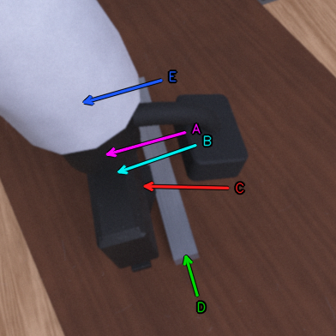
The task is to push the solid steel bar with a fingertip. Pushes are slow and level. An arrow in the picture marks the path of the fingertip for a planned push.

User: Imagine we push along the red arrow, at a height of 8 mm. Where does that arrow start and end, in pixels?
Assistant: From (227, 188) to (145, 186)

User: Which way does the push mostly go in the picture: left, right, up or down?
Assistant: left

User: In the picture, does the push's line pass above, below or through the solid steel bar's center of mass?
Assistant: Below it

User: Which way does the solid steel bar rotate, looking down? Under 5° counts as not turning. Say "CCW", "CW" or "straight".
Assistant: CW
